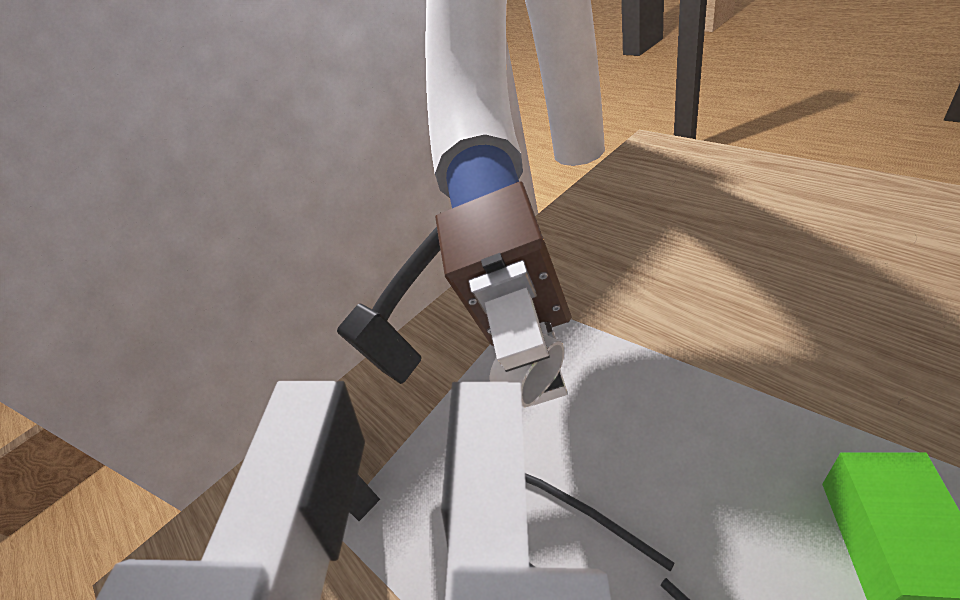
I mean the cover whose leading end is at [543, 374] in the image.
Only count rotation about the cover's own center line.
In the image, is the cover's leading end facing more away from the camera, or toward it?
toward

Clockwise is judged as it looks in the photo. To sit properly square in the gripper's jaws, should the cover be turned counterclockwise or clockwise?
counterclockwise

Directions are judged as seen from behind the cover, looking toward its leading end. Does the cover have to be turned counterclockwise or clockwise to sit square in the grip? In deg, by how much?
clockwise, 18°

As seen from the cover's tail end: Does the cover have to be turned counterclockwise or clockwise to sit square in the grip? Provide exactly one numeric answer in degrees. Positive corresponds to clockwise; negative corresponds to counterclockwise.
+18
